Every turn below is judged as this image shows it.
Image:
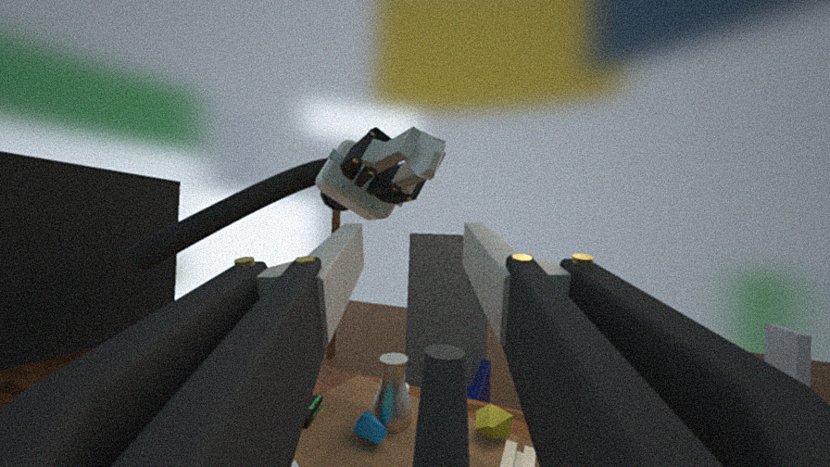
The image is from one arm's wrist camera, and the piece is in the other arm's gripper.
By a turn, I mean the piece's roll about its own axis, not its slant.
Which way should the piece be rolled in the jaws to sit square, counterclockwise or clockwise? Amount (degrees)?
18° clockwise
